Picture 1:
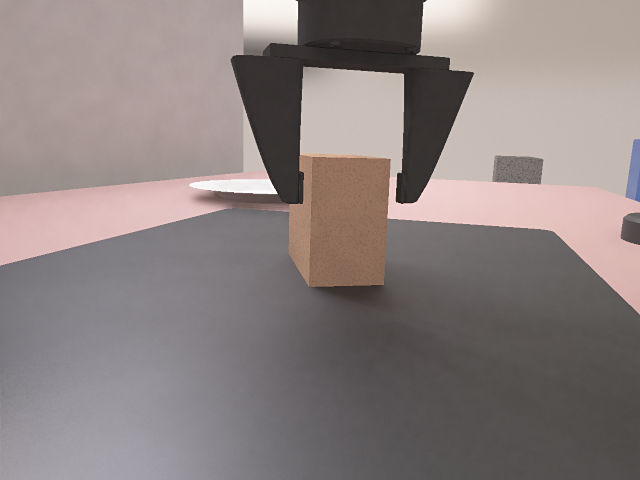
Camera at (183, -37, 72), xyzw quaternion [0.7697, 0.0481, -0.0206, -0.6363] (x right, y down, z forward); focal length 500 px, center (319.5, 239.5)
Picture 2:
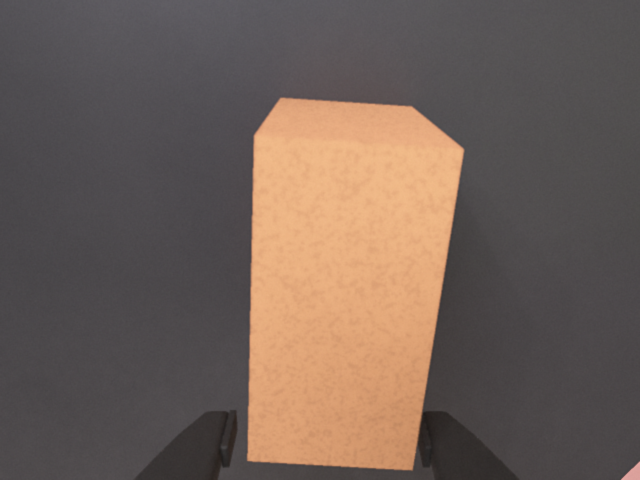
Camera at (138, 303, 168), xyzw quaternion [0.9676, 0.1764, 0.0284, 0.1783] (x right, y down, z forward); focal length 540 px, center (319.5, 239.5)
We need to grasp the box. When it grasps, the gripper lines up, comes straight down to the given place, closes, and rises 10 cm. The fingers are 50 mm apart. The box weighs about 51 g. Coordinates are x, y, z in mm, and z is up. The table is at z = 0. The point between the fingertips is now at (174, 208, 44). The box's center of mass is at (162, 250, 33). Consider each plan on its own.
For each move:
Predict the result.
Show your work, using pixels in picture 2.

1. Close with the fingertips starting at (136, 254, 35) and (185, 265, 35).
Open fingertips: (251, 219) and (440, 243)
Their height above the table: 35 mm
Way in: clear.
The fingers overlap it by 30 mm from their tips.
Width at the pads: 39 mm
Once gripped, the pads press on it head-on.
Weight: about 51 g
Center of mass: (339, 263), 10 mm horizontally from the middle of where it's gripped
The pads can hold that.
Answer: It's held firmly, and lifts cleanly.

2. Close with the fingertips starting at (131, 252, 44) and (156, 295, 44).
Open fingertips: (223, 233) and (386, 99)
Their height above the table: 44 mm
Way in: clear.
The fingers overlap it by 21 mm from their tips.
They meet a corner or a slope.
That's too steep for friction to hold.
Answer: It slips out as the fingers close.

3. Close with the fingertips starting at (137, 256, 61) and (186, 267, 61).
Open fingertips: (244, 251) and (474, 280)
Their height above the table: 61 mm
Way in: clear.
The fingers overlap it by 4 mm from their tips.
Width at the pads: 39 mm
Once gripped, the pads press on it head-on.
Weight: about 51 g
Center of mass: (339, 263), 12 mm horizontally from the middle of where it's gripped
The pads can hold that.
Answer: It's held firmly, and lifts cleanly.

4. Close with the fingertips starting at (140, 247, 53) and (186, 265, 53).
Open fingertips: (245, 276) and (460, 276)
Their height above the table: 53 mm
Way in: clear.
The fingers overlap it by 12 mm from their tips.
Width at the pads: 40 mm
Once gripped, the pads press on it head-on.
Weight: about 51 g
Center of mass: (339, 263), 6 mm horizontally from the middle of where it's gripped
The pads can hold that.
Answer: It's held firmly, and lifts cleanly.

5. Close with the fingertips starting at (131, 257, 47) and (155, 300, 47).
Open fingertips: (226, 217) and (396, 76)
Their height above the table: 47 mm
Way in: clear.
The fingers overlap it by 18 mm from their tips.
They meet a corner or a slope.
That's too steep for friction to hold.
Answer: It slips out as the fingers close.

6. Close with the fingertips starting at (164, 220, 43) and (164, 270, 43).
Open fingertips: (306, 373) and (378, 209)
Their height above the table: 43 mm
Way in: a finger hits the box at (402, 245).
Answer: A finger hits the box on the way in.
